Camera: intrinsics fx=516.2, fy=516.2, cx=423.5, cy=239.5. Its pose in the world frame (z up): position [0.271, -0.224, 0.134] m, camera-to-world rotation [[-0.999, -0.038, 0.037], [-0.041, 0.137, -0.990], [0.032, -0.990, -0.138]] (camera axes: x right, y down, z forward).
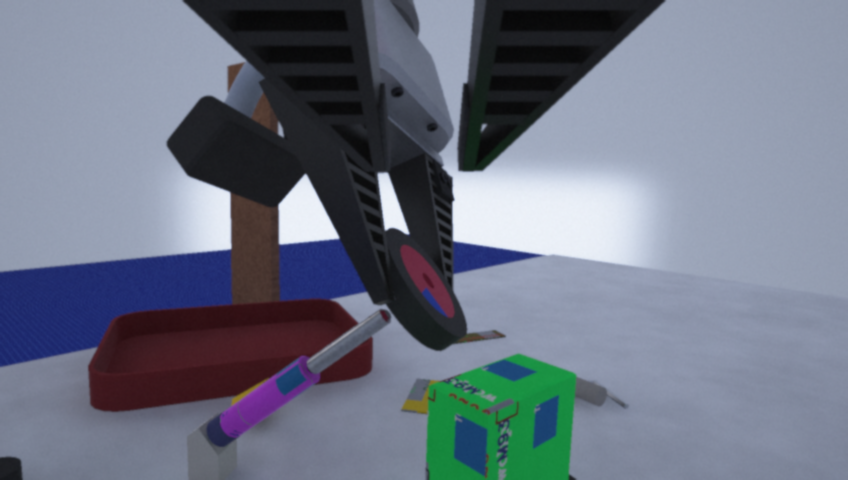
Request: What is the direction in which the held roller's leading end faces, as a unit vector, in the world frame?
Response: [0.77, -0.12, -0.63]

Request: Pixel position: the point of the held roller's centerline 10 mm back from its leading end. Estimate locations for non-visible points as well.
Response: (427,281)

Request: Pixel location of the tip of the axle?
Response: (388,313)

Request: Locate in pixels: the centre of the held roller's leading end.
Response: (406,295)

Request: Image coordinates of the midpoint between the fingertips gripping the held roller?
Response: (418,309)

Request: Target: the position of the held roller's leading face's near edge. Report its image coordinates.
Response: (387,308)

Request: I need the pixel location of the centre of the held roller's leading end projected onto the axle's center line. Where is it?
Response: (408,299)

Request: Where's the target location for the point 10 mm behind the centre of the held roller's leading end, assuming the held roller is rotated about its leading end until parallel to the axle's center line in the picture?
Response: (427,281)

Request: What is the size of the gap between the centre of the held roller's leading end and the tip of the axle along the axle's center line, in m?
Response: 0.0102 m

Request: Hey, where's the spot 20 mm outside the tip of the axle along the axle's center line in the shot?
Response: (428,285)

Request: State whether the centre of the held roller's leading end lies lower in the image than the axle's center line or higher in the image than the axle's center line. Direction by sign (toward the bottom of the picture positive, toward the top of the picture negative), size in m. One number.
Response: -0.0015

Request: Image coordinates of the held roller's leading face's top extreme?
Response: (370,243)

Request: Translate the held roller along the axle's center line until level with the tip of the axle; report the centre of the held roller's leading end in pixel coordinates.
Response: (386,310)

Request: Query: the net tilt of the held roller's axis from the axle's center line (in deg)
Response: 0°
